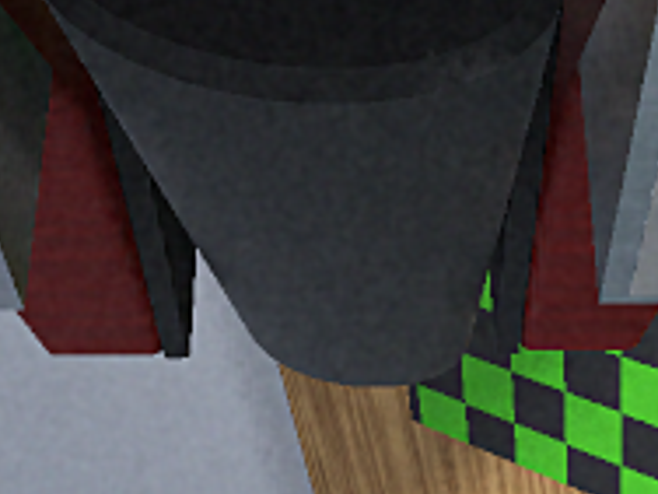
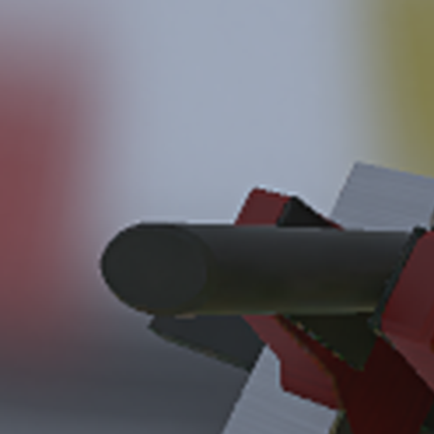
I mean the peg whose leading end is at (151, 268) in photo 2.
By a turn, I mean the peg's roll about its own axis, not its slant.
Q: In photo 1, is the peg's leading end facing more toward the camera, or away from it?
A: Away
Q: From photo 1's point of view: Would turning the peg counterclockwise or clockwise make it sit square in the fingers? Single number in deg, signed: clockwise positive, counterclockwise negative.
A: -8
